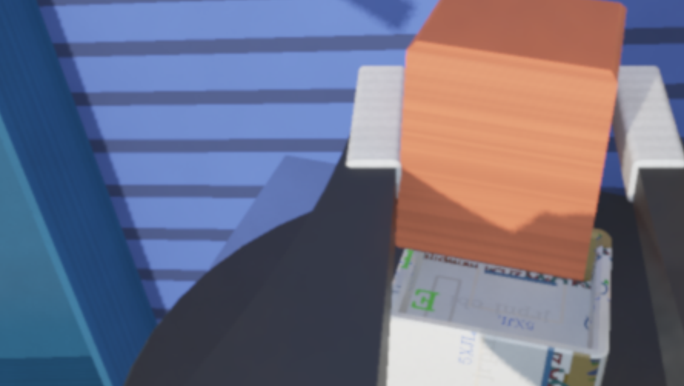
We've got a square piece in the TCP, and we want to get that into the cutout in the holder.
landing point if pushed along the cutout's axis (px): (494, 271)
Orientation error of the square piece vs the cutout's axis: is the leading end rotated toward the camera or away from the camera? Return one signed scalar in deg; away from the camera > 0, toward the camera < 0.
+1
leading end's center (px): (502, 217)
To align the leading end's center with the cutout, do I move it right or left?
right
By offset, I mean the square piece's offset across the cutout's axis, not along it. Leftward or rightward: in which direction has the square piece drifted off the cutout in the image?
Leftward
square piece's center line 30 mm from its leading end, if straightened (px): (525, 62)
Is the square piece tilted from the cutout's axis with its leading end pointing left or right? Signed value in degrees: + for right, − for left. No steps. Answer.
+1
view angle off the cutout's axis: 54°
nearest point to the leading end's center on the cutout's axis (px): (514, 215)
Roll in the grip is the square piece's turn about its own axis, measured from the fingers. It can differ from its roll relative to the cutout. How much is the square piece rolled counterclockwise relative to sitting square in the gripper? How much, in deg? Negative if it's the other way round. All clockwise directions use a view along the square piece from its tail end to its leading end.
-12
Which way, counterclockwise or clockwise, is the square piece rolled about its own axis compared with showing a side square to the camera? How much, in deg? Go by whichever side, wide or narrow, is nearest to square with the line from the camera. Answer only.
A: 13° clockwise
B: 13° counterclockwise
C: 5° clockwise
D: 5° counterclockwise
C
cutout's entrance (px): (506, 269)
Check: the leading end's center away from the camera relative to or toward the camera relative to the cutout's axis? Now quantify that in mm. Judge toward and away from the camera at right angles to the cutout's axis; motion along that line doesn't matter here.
toward, 1 mm
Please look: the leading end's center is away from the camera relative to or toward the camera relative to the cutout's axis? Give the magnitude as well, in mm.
toward, 1 mm
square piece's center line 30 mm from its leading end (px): (520, 62)
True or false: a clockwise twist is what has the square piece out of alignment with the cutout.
True
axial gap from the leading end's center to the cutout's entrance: 12 mm
